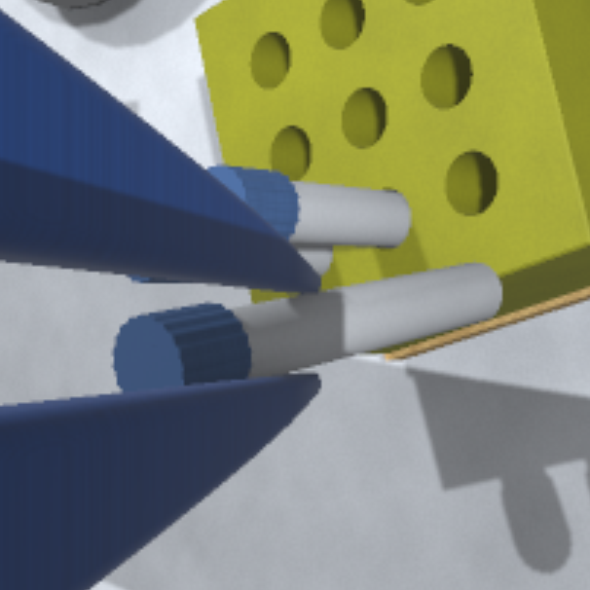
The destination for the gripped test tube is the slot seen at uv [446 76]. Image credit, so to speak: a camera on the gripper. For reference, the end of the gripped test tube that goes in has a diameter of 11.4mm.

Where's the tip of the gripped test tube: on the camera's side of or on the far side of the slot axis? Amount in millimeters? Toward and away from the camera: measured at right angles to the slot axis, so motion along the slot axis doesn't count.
14.9 mm to the camera's side
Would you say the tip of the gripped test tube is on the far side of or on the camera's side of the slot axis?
camera's side
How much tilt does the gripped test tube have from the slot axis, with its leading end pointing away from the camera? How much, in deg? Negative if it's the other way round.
3
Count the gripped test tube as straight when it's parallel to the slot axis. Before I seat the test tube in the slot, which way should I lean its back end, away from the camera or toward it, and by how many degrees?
Away from the camera, by 3 degrees.
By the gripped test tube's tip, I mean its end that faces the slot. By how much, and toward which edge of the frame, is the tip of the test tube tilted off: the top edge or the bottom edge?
7° toward the top edge
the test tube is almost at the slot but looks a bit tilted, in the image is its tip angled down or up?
its tip is angled up.
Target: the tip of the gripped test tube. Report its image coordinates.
(479, 291)
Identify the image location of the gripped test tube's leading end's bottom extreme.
(477, 317)
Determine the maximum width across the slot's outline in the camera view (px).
66
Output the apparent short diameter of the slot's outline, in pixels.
51
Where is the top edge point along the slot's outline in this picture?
(450, 44)
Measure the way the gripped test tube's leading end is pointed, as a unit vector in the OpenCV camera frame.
[0.59, -0.15, 0.79]
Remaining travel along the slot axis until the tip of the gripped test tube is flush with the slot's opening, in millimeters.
0.8 mm
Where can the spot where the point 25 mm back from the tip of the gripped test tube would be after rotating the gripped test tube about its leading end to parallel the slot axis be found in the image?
(396, 291)
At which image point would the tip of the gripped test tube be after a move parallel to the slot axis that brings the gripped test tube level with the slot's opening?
(481, 291)
